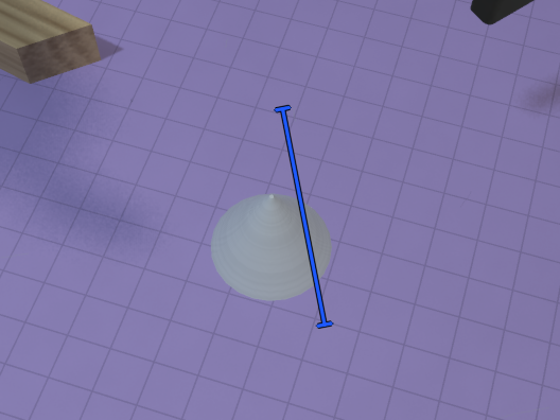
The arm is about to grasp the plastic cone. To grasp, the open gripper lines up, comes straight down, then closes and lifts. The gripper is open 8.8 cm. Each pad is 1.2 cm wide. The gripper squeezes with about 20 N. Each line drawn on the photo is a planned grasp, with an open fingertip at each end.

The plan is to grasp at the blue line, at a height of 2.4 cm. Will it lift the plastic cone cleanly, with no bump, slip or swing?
No.
